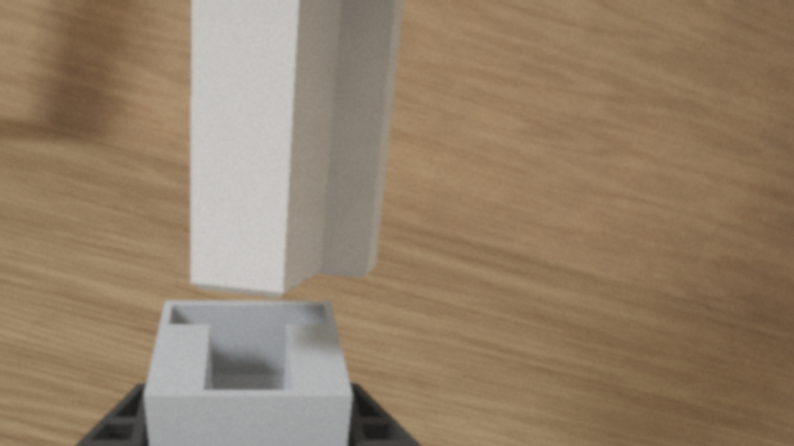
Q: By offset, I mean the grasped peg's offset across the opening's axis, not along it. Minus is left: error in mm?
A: 3.8 mm
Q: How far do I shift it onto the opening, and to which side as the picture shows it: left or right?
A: 3.8 mm to the left
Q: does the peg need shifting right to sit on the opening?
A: no
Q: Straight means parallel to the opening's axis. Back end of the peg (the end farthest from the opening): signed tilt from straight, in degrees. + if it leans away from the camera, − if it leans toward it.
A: 14°
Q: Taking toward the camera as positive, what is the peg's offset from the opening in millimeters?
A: 3.6 mm
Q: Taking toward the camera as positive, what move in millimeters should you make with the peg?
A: -3.6 mm
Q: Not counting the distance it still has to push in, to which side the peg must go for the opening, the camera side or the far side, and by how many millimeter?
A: To the far side, 3.6 mm.
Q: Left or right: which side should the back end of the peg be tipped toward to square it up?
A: Left
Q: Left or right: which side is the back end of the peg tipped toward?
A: Right
